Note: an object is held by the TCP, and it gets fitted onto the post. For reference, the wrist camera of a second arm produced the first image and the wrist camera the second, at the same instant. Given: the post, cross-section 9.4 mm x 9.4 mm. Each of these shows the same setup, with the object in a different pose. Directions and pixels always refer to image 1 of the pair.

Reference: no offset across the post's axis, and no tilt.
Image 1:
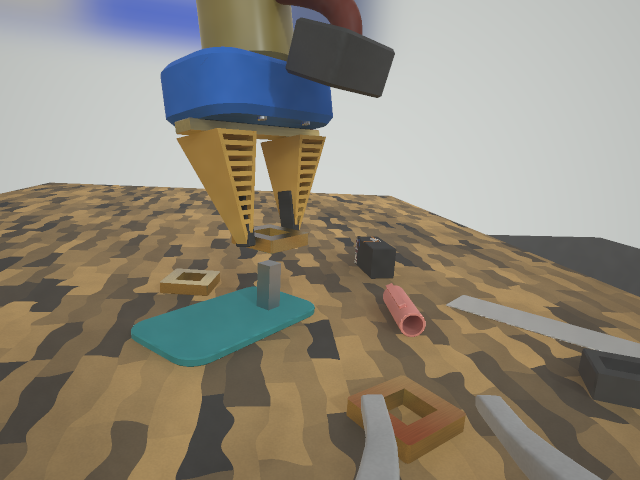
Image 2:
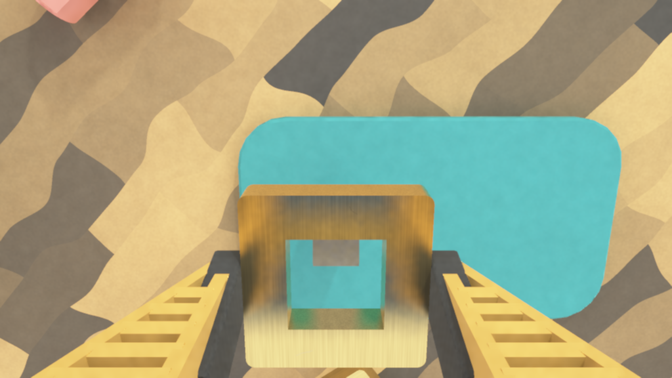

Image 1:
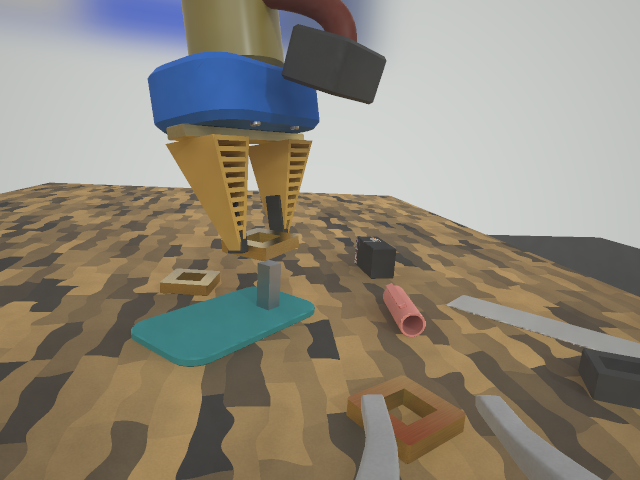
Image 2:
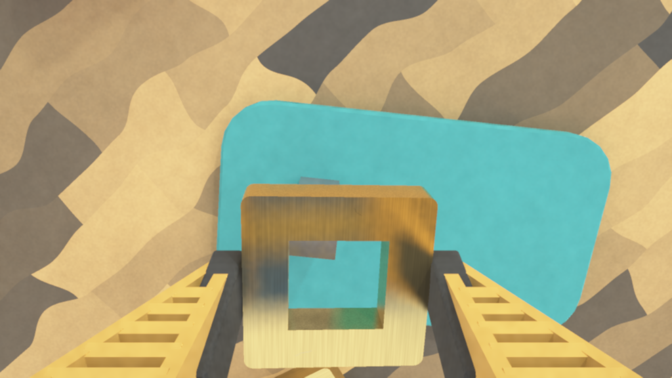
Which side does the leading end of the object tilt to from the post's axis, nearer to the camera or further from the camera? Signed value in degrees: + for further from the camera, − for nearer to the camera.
2.7
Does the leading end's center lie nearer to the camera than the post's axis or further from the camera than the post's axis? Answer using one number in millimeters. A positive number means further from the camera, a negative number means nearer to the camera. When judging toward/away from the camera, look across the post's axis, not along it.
-1.4
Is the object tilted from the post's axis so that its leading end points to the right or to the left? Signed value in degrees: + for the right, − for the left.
3.7
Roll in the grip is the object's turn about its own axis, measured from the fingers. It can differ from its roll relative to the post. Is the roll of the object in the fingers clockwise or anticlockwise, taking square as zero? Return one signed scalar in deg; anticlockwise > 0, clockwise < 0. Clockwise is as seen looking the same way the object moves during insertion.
-2.0
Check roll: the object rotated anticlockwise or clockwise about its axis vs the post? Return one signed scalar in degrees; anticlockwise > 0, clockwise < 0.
4.2
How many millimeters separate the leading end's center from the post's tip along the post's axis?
8.3 mm

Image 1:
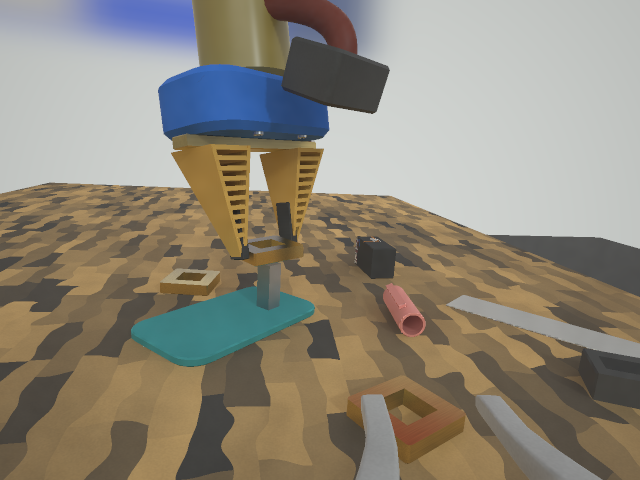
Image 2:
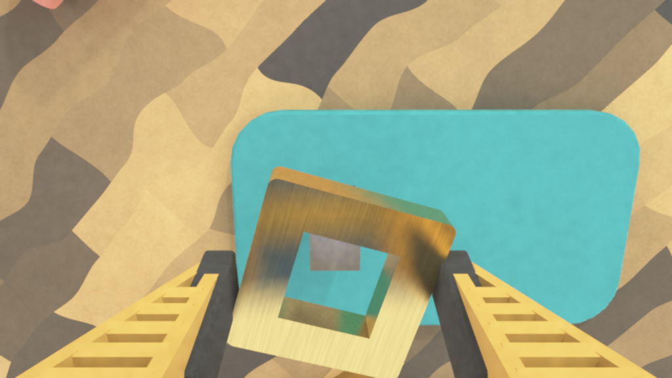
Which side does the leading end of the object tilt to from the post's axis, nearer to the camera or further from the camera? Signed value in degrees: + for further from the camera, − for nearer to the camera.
0.0
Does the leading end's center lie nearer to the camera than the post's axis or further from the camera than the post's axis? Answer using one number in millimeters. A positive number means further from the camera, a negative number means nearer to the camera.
1.4
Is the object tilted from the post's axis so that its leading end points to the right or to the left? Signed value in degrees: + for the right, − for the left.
4.0
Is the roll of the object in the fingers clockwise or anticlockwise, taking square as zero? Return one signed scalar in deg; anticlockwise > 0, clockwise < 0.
-16.8
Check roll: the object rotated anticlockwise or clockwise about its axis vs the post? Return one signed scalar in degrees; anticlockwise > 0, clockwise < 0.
-16.7
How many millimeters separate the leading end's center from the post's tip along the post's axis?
3.9 mm

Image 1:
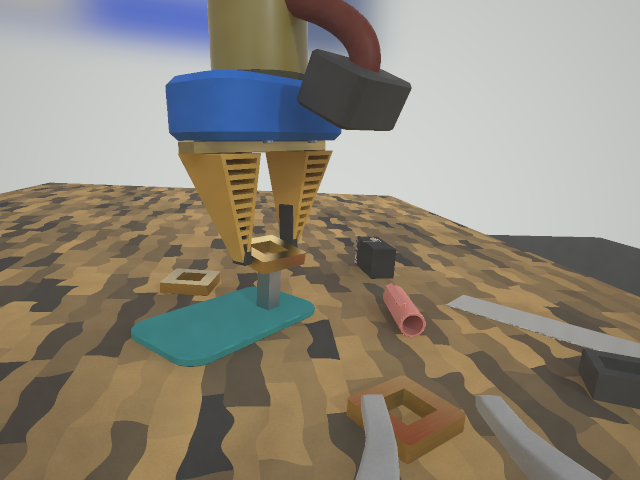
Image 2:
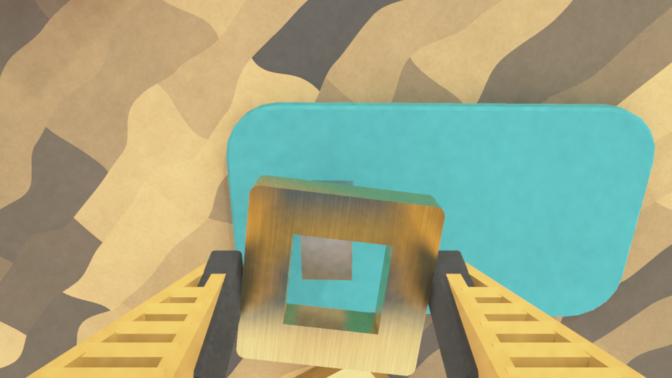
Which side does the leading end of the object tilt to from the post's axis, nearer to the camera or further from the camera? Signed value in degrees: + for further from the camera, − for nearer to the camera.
7.1
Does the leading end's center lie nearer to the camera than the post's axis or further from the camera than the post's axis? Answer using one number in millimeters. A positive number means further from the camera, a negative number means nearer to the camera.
-1.2
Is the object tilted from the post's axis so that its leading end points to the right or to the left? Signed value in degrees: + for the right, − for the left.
-4.2
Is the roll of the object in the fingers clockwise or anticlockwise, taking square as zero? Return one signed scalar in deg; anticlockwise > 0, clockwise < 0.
-7.2
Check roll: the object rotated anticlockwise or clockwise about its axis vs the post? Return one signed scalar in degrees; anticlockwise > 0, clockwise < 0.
-7.2
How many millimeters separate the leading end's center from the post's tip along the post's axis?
2.6 mm
